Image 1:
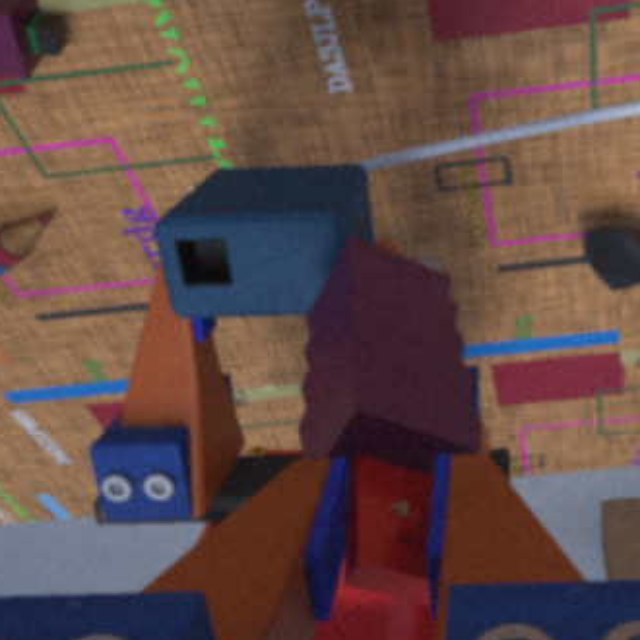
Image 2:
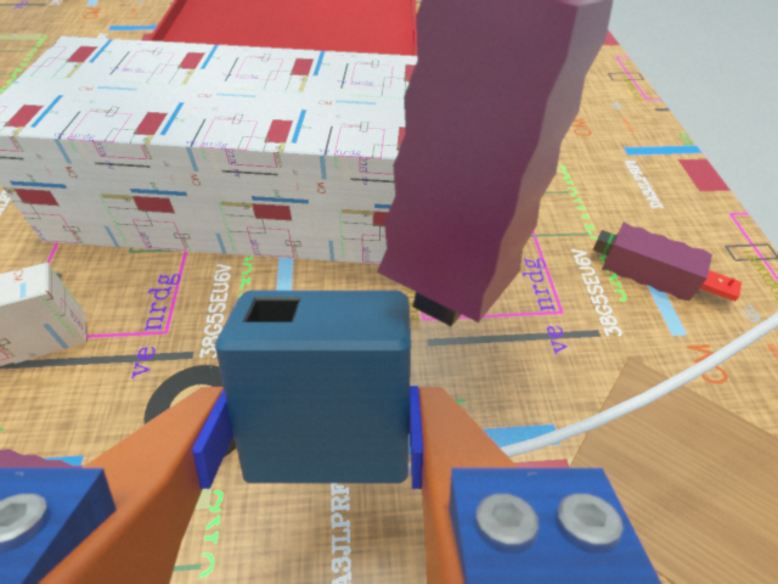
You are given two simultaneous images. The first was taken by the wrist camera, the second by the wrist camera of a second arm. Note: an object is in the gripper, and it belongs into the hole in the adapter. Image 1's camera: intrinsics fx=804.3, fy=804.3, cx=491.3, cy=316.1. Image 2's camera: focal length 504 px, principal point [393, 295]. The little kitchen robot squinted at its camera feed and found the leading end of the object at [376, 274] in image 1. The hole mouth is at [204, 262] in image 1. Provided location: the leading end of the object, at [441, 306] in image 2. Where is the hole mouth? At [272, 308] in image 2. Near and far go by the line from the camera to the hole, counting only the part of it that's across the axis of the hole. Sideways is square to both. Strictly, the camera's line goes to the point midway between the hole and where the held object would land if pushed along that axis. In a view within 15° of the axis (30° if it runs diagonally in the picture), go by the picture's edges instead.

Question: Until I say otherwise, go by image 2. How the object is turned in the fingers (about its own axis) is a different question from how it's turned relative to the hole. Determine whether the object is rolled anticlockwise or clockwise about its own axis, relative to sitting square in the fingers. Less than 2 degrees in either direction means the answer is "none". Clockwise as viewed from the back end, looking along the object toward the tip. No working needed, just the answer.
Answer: clockwise
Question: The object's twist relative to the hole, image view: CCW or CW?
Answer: CW
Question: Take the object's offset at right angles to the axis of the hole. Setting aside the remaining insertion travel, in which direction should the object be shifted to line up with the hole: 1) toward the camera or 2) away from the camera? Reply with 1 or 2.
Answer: 2
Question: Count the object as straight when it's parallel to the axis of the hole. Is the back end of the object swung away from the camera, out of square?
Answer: No
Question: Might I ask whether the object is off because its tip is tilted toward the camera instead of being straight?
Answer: No
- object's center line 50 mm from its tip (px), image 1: [390, 492]
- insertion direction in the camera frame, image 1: [0.00, -0.43, 0.90]
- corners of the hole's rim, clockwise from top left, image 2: [256, 297], [298, 297], [291, 320], [245, 320]
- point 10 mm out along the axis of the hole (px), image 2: [265, 257]
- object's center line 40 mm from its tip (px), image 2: [508, 54]
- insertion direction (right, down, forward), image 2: [0.00, 0.87, 0.49]
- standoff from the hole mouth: 1.8 mm
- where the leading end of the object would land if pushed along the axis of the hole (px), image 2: [441, 315]
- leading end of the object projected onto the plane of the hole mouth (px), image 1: [378, 270]
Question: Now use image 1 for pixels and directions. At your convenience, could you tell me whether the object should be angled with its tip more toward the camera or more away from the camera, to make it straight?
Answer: Away
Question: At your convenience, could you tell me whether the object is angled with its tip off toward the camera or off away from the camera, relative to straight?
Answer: Toward
